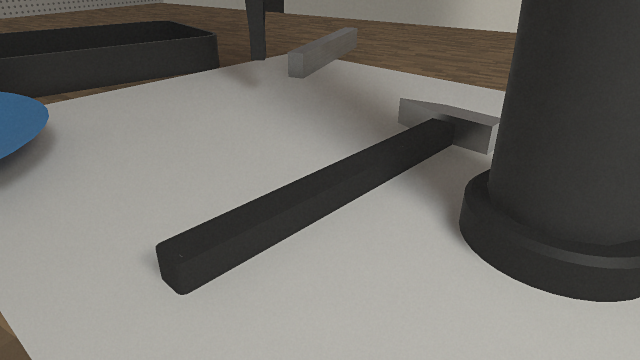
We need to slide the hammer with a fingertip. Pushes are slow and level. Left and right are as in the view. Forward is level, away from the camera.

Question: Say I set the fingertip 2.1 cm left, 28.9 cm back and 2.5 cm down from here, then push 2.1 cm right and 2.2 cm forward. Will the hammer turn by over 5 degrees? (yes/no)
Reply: no
